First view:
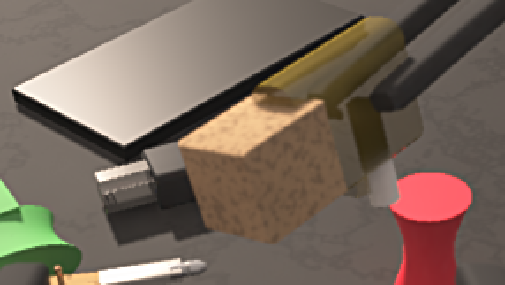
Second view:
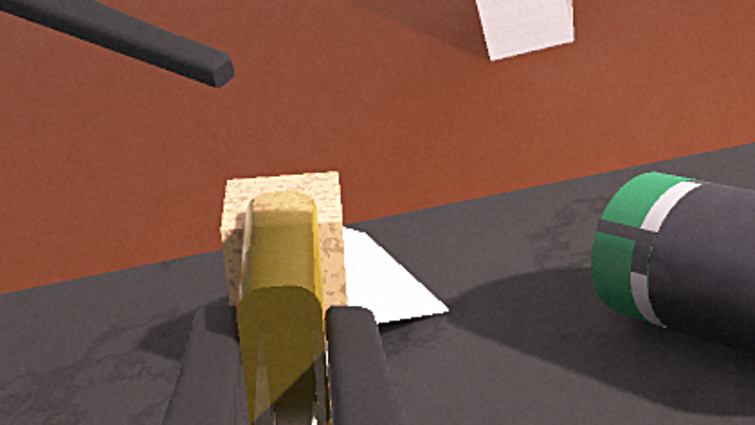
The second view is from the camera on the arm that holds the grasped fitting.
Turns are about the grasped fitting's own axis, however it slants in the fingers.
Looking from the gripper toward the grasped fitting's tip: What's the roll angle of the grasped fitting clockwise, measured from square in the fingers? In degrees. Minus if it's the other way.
-5

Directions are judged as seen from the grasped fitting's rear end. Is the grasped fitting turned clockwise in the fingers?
No

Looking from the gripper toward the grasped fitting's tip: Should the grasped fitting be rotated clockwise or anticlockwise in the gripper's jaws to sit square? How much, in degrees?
Clockwise, 5°

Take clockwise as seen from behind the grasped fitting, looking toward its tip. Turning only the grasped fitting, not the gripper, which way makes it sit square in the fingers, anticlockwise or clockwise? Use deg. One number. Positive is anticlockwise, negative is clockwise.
-5
